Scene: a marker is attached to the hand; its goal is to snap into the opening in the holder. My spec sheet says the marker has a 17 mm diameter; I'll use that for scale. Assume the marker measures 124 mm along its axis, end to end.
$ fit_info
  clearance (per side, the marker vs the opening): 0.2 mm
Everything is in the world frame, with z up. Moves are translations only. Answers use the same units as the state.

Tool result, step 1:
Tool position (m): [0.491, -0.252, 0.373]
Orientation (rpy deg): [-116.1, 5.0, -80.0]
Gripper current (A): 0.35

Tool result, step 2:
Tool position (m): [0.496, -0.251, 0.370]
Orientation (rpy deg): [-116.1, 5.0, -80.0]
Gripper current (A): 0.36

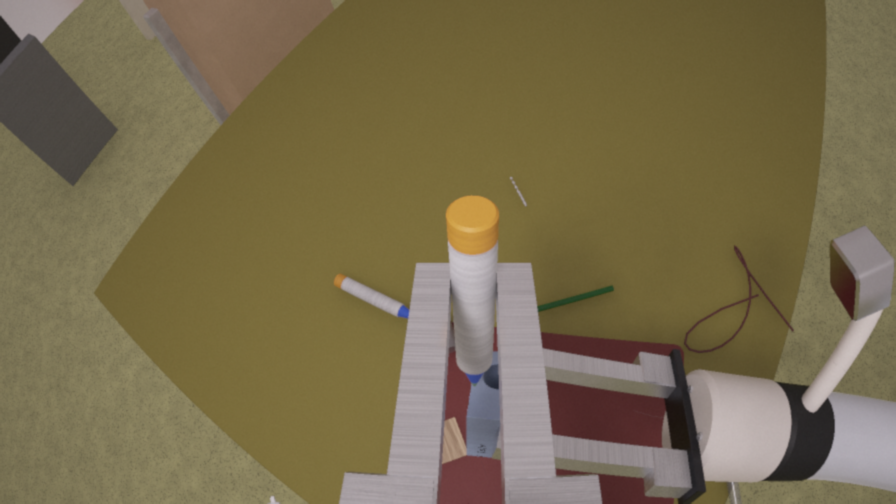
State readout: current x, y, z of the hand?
[0.496, -0.251, 0.370]
